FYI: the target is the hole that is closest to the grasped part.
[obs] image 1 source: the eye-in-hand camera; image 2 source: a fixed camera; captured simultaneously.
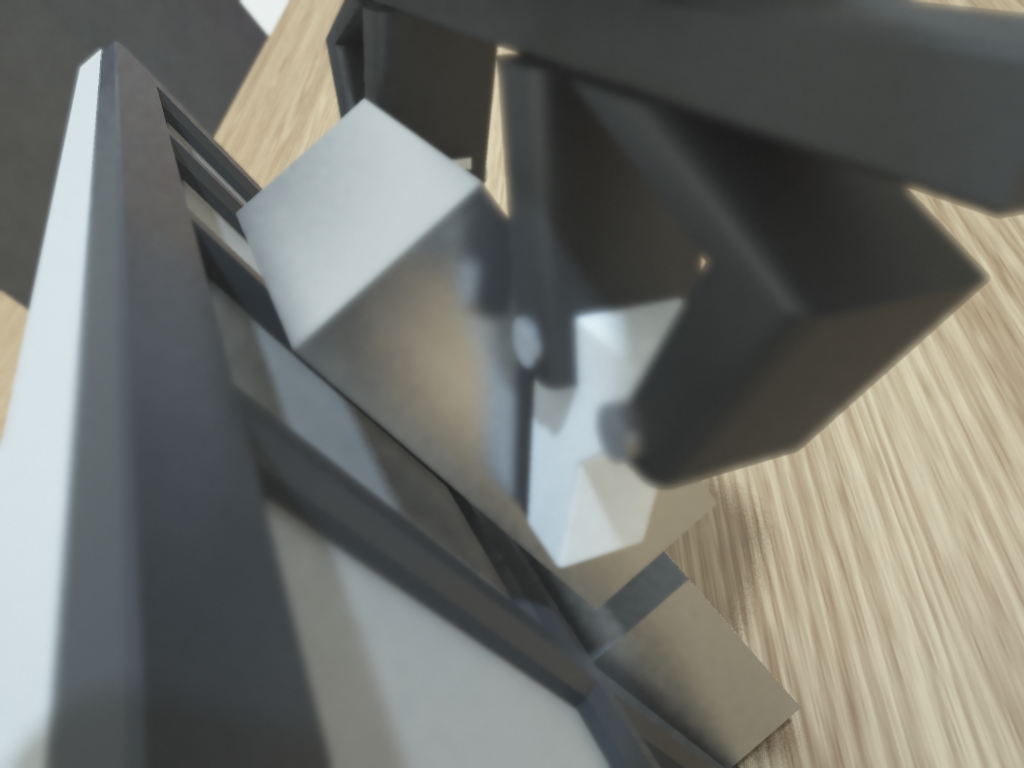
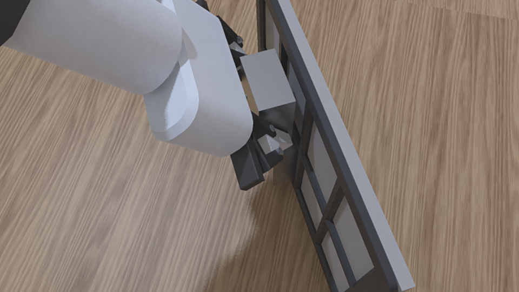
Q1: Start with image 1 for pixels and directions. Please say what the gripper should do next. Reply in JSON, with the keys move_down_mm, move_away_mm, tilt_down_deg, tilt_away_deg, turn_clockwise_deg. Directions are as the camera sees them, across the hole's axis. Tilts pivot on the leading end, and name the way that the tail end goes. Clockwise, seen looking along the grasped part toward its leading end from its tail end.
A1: {"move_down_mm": 0.0, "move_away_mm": 0.0, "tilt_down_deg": 1, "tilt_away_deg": 0, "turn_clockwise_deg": 0}
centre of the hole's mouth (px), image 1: [392, 443]
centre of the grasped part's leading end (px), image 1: [421, 418]
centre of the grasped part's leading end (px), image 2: [283, 100]
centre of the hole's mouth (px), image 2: [290, 98]
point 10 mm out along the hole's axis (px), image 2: [275, 102]
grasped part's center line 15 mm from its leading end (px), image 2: [260, 106]
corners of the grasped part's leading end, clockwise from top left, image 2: [274, 48], [295, 101], [290, 146], [273, 100]
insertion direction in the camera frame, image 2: [0.96, -0.27, 0.11]
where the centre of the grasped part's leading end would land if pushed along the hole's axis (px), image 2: [290, 98]
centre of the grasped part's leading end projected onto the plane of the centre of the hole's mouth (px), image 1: [392, 443]
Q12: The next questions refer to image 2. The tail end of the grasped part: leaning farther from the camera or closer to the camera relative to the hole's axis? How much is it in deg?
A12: 1° closer
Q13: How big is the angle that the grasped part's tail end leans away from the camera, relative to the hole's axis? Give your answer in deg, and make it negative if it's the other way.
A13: -1
